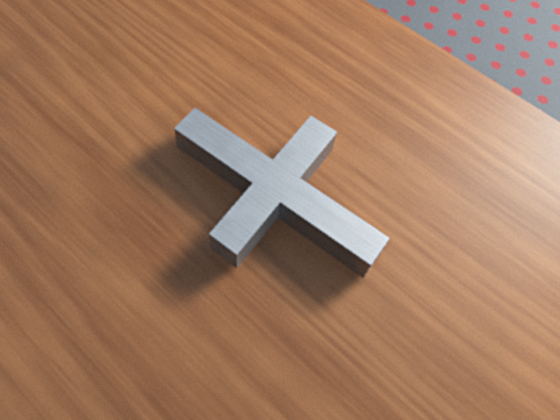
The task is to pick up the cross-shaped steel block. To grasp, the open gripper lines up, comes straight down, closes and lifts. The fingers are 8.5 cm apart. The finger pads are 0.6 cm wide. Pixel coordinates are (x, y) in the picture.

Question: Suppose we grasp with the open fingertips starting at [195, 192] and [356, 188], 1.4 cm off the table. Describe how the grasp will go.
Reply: It's held firmly, and lifts cleanly.
